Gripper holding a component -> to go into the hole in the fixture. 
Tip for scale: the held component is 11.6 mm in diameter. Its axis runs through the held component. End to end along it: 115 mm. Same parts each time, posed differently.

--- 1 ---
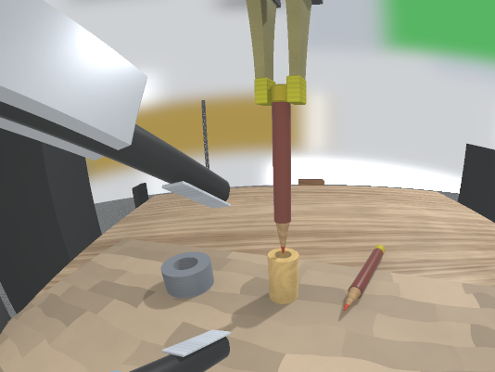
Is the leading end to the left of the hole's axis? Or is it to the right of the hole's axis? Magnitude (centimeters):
0.00 cm
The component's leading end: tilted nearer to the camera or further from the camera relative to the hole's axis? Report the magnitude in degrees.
0 degrees
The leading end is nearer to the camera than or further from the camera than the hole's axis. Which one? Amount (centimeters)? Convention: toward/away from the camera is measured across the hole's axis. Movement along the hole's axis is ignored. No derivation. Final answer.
0.00 cm
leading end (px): (283, 253)
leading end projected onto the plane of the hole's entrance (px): (283, 254)

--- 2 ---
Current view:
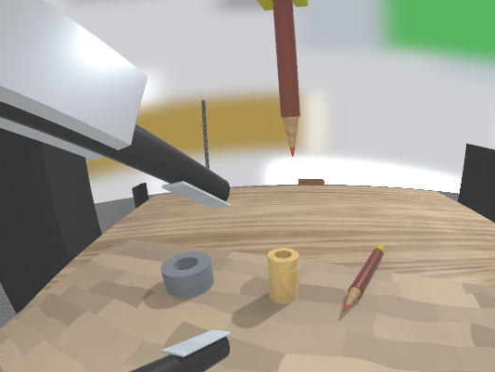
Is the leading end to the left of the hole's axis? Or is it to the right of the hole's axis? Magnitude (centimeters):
right, 0.68 cm
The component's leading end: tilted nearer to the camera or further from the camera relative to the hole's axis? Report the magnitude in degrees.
further, 3 degrees
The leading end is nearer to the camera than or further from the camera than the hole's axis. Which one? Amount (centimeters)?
nearer, 0.27 cm
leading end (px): (292, 156)
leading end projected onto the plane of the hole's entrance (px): (292, 256)

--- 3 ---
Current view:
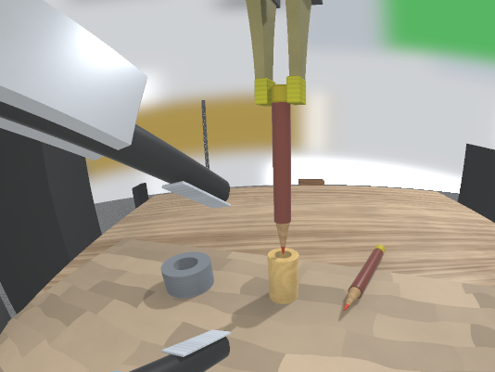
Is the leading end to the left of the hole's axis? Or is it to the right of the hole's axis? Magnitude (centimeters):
0.00 cm
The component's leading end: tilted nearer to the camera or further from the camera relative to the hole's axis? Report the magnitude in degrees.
0 degrees
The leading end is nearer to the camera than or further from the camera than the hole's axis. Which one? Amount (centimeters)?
further, 0.02 cm
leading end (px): (283, 253)
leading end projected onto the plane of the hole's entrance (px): (283, 254)

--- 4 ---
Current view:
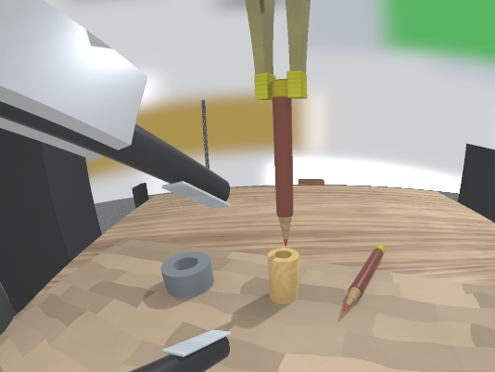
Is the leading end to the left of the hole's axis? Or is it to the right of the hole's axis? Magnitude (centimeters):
right, 0.20 cm
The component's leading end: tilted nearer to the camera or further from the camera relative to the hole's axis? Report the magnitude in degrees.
further, 4 degrees
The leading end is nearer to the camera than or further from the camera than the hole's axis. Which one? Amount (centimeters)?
further, 0.55 cm
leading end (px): (285, 245)
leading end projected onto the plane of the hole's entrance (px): (285, 250)
